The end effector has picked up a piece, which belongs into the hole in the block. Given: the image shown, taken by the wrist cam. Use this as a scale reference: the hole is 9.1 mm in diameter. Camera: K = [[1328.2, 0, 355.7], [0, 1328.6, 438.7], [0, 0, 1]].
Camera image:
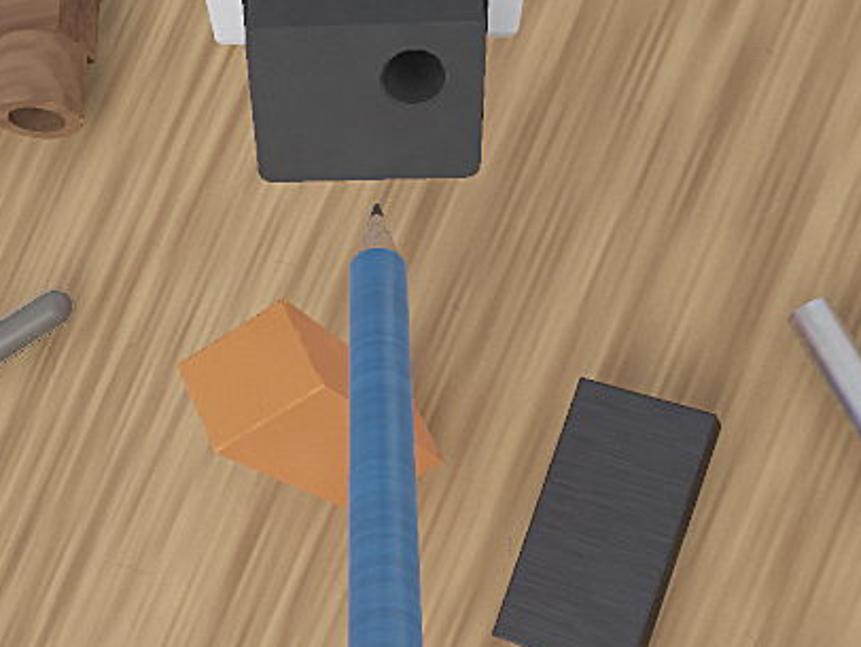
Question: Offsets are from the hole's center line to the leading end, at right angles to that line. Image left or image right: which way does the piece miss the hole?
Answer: Image left
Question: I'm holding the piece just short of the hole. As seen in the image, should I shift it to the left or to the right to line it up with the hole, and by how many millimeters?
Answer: To the right, 6.2 mm
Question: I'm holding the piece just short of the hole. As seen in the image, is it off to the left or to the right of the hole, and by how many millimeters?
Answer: To the left, 6.2 mm
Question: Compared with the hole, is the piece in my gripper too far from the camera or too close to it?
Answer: It's too far from the camera.
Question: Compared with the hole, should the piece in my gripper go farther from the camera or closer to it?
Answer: It should go closer to the camera.
